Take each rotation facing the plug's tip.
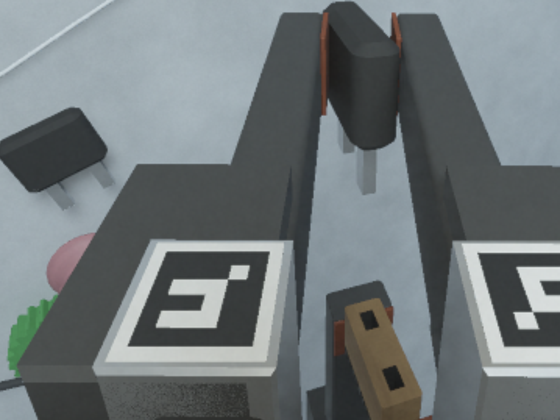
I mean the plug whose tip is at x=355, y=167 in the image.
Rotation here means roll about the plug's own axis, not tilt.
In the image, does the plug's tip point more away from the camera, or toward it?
Away
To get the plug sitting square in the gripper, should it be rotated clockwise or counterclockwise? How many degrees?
16 deg counterclockwise
